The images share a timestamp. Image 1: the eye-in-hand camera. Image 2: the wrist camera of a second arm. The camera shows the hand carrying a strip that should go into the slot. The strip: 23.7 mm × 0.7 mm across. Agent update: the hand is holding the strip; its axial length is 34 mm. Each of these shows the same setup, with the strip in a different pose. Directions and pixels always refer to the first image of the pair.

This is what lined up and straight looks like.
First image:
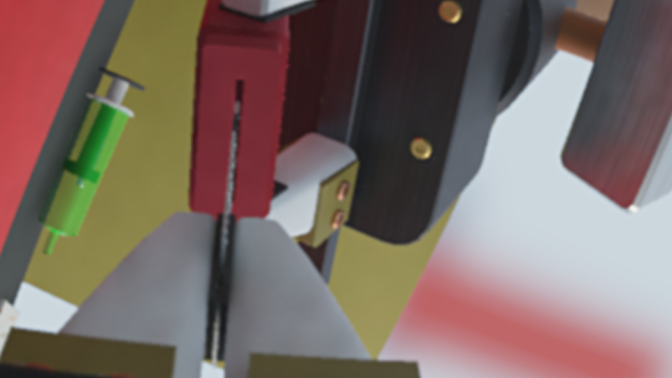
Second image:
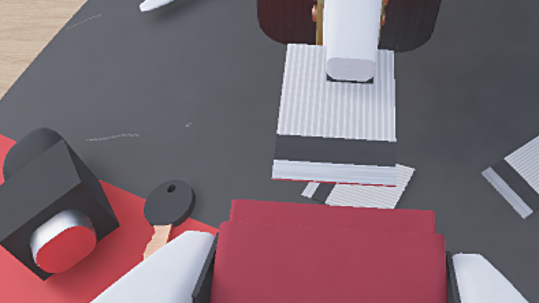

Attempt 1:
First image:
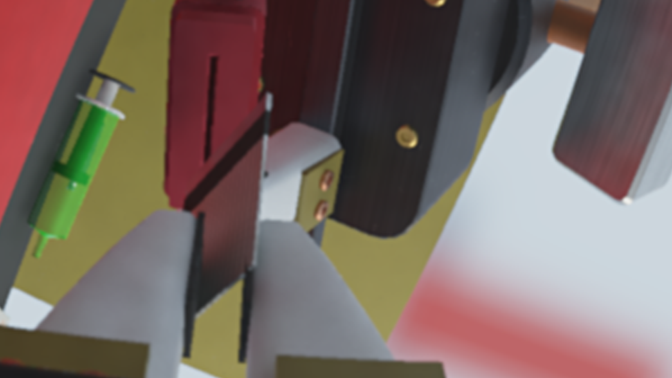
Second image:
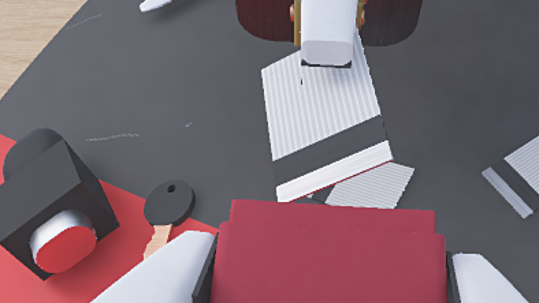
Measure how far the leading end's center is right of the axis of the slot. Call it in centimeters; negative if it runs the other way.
0.35
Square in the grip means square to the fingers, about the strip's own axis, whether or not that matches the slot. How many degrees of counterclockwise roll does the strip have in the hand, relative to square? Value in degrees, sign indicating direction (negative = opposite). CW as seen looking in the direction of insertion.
-30.1
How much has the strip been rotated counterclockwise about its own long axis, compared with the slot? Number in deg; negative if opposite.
-30.3
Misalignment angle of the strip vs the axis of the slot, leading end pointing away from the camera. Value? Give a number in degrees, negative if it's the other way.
-12.2

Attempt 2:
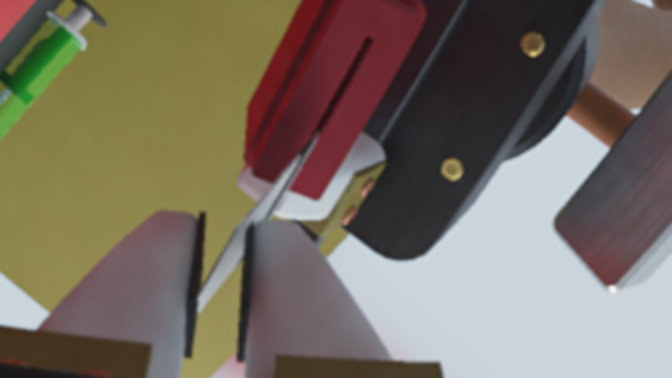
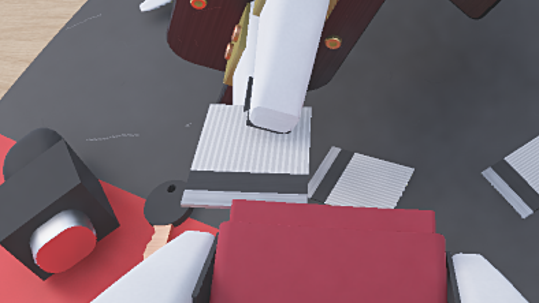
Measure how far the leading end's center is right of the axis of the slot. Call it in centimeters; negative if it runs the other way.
-0.88
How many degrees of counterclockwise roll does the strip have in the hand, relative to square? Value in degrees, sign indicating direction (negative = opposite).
-21.5
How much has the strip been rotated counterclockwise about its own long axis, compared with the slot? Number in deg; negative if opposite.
-0.6
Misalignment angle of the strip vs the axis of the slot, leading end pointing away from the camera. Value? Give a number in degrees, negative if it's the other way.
9.4

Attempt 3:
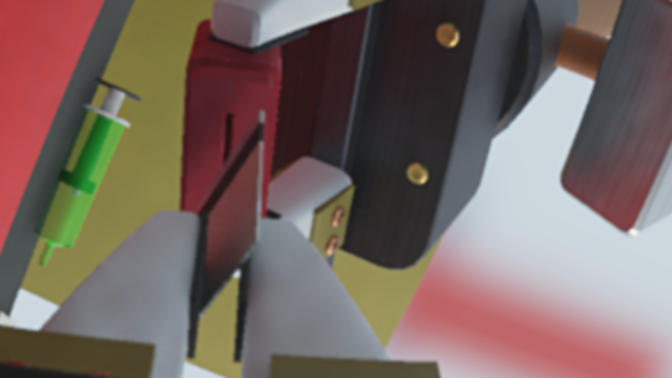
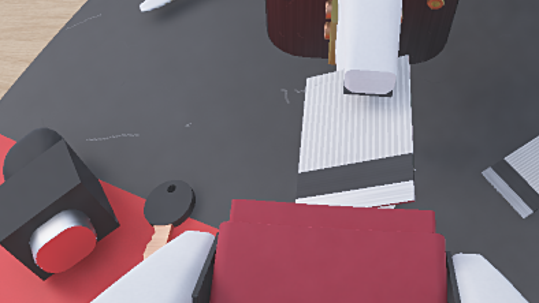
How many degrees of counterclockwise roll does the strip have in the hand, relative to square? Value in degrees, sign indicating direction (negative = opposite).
-25.7
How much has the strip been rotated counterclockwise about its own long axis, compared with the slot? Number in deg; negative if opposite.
-25.7
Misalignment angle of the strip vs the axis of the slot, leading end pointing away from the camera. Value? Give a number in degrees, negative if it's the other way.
0.0

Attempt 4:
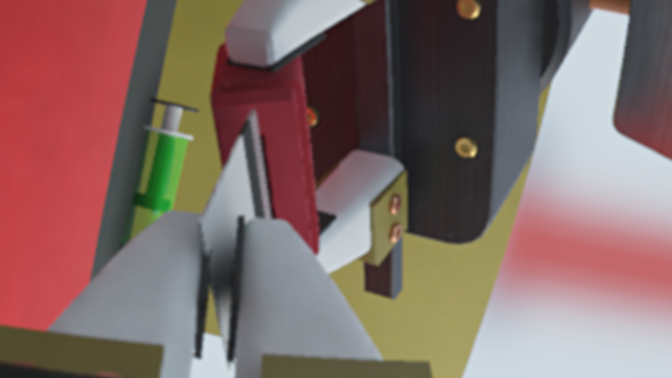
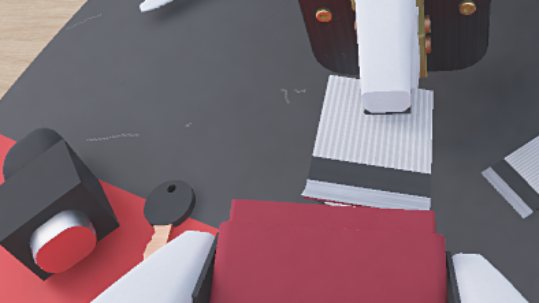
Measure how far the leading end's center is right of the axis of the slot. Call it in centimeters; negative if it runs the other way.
-0.10
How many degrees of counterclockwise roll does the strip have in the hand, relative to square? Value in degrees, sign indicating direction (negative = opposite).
12.7
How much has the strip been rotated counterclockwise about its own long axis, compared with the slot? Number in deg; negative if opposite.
0.9
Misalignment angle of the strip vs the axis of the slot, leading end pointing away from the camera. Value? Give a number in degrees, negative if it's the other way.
4.6
